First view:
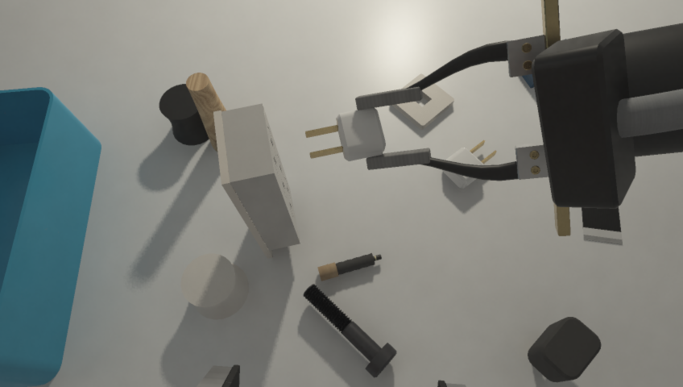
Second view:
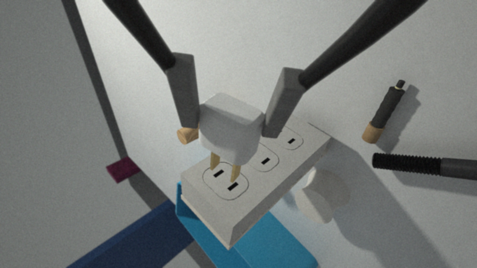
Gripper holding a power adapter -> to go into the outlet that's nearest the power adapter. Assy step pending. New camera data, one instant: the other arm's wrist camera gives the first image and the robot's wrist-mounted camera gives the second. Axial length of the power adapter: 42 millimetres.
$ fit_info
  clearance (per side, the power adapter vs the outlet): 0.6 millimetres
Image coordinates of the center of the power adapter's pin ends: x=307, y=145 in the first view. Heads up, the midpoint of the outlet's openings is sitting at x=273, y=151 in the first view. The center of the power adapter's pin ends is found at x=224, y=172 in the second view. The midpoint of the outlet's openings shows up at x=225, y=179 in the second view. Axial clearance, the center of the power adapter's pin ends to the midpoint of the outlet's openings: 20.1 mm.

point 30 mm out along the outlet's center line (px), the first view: x=324, y=141
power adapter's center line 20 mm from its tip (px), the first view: x=342, y=137
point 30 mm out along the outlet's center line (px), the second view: x=230, y=145
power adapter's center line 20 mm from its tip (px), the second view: x=228, y=145
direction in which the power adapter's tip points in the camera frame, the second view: [-0.12, 0.74, 0.67]
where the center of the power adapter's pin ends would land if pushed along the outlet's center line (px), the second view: x=221, y=194
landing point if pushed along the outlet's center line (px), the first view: x=272, y=152
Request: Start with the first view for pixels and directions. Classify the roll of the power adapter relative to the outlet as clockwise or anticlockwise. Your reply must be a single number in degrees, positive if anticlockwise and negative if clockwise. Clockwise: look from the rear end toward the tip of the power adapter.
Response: +12
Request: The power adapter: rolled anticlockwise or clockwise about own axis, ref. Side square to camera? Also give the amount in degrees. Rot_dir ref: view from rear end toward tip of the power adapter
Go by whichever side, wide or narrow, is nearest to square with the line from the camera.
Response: 21 degrees clockwise
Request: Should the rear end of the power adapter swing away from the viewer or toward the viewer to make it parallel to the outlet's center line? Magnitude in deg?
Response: 0 degrees
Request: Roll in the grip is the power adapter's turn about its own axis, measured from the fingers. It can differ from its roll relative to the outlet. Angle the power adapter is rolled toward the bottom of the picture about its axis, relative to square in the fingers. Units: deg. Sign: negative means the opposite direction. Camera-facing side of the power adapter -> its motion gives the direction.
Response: -30
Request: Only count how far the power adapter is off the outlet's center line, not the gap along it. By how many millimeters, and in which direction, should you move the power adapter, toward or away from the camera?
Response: 10.8 mm away from the camera
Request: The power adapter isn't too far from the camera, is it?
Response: No, it isn't.
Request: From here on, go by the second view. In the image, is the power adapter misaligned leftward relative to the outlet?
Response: Yes
